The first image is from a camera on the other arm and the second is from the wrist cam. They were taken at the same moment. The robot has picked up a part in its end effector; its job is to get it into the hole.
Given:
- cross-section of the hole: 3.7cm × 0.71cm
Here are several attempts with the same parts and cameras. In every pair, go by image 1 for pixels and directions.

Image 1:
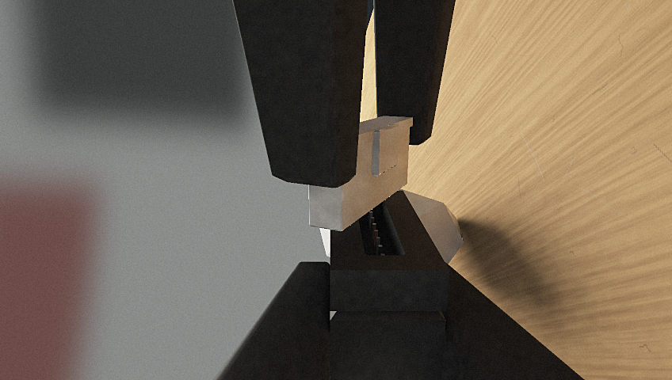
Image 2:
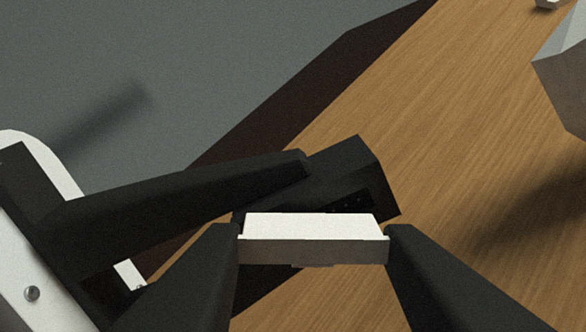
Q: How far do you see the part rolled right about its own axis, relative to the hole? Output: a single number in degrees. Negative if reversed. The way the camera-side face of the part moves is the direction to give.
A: -27
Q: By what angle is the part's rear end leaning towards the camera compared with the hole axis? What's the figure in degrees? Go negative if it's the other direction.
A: 0
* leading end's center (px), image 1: (365, 202)
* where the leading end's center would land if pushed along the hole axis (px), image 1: (365, 222)
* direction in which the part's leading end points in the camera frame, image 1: [0.00, 0.96, 0.27]

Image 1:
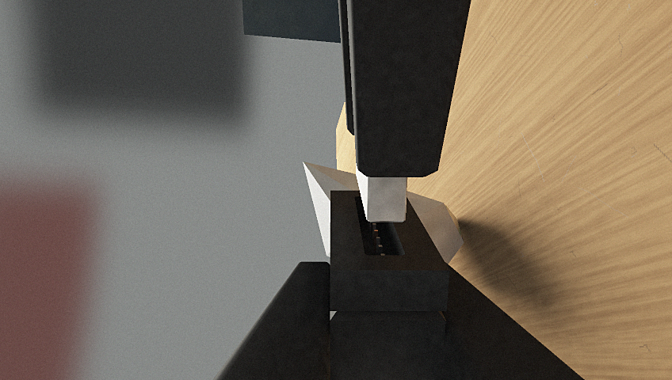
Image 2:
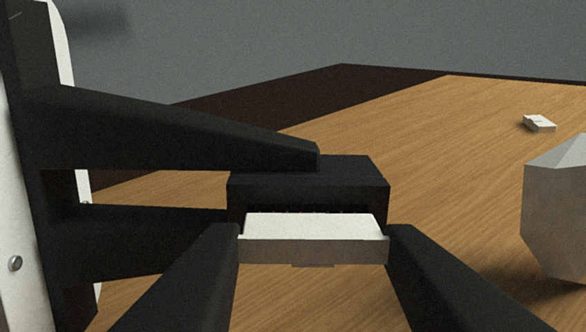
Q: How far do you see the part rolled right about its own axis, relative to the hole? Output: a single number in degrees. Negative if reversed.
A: 0
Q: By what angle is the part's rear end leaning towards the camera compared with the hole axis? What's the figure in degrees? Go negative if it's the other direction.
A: 0
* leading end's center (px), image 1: (376, 193)
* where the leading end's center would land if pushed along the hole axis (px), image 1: (375, 220)
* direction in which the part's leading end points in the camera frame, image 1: [0.00, 0.96, 0.27]

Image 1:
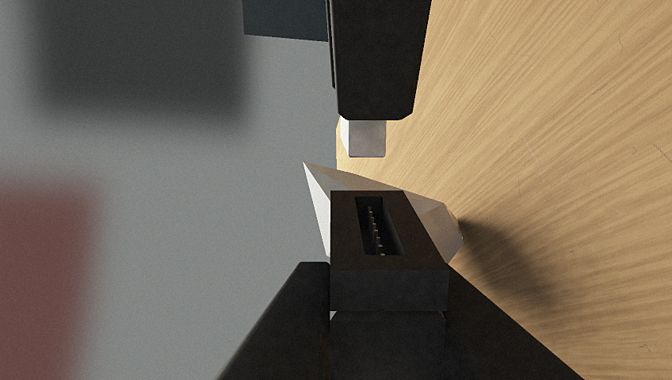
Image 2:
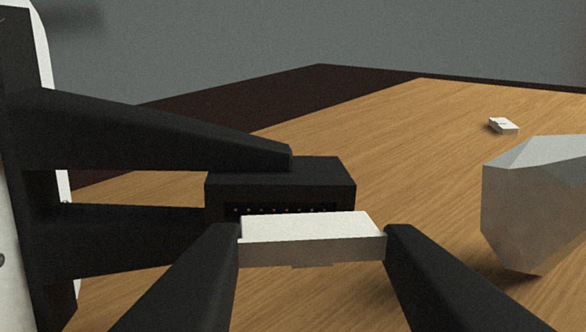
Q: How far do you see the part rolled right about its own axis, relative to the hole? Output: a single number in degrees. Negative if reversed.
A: 1
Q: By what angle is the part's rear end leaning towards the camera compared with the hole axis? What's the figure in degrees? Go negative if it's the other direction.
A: -3
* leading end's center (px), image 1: (359, 146)
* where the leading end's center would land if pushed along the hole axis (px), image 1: (357, 212)
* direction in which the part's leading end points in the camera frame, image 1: [0.00, 0.98, 0.22]

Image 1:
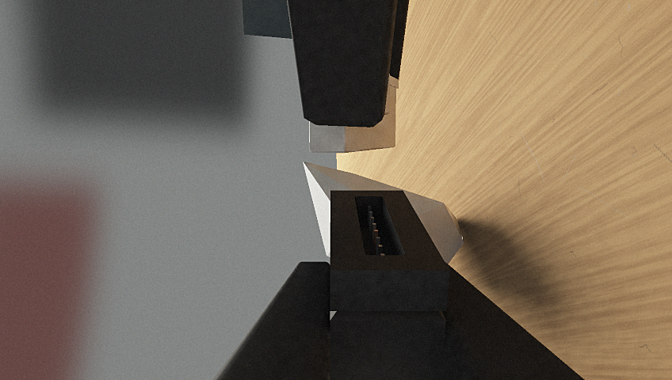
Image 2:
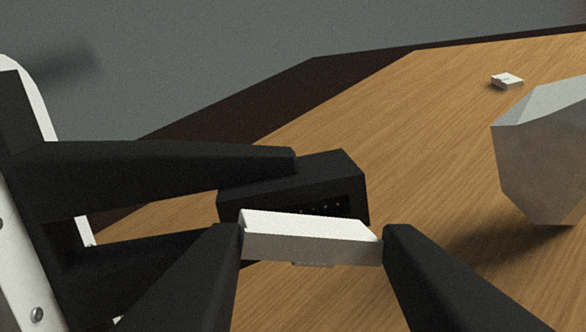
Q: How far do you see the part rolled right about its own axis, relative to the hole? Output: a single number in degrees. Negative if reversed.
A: -21
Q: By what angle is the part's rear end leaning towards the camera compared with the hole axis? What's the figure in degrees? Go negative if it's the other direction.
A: -8
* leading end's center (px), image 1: (359, 149)
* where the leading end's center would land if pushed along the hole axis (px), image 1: (358, 219)
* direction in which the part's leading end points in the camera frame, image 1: [0.00, 0.99, 0.13]
